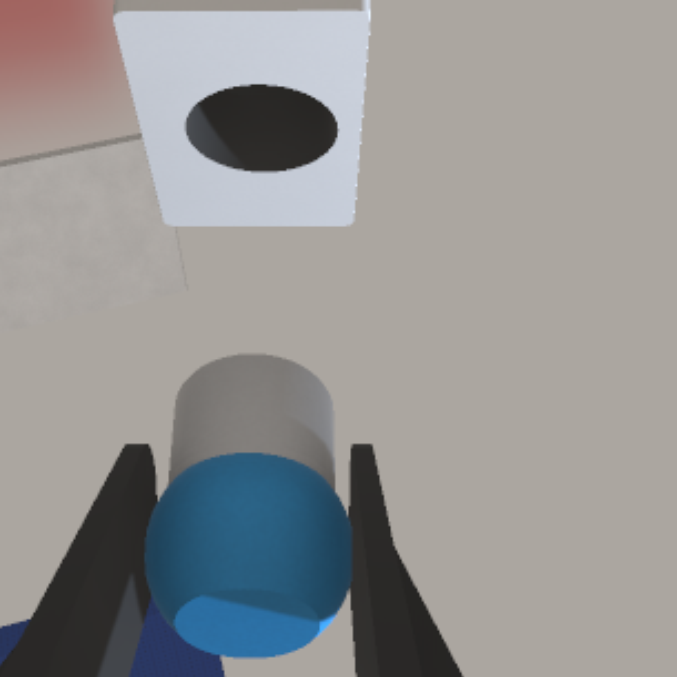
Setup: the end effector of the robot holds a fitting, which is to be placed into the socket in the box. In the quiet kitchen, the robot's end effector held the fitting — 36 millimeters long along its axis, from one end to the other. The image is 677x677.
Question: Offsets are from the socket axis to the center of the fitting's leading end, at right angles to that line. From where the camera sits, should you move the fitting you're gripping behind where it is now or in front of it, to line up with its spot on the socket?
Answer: Behind
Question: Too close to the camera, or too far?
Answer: Too close.
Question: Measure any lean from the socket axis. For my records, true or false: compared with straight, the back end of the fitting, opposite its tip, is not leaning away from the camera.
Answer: True
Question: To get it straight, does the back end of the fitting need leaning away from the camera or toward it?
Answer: Away from the camera
